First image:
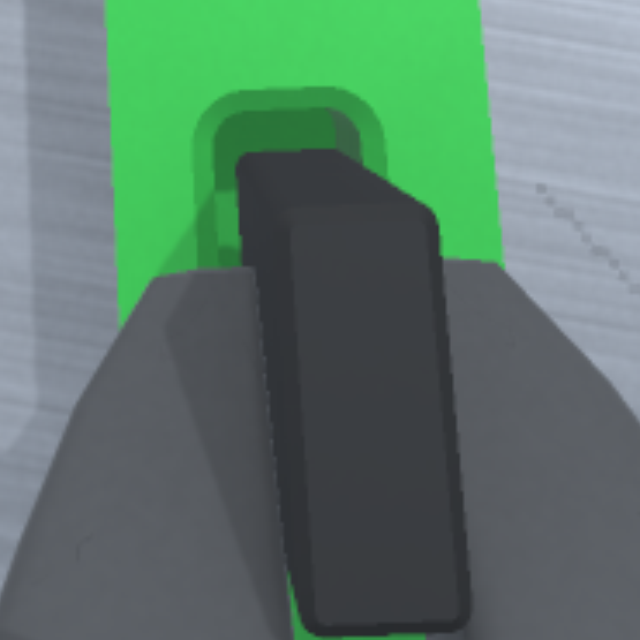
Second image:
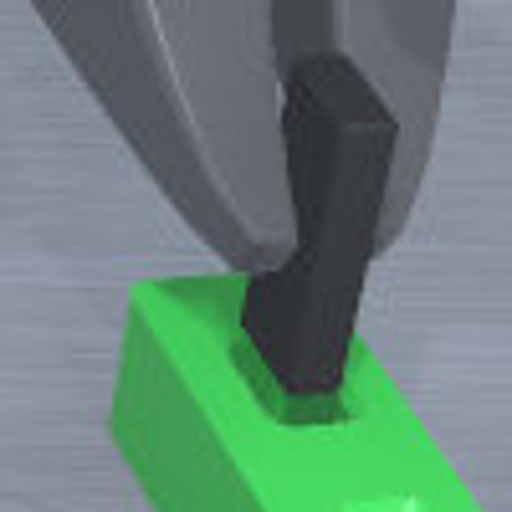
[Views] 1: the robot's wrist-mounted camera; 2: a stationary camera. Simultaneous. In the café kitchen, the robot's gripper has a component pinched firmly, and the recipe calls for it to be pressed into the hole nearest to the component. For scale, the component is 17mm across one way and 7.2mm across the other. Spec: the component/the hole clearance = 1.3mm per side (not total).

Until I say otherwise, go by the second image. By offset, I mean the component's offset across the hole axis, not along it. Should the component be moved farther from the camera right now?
No
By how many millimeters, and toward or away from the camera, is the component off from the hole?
1.0 mm away from the camera.
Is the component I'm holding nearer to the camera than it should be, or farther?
It's farther than it should be.
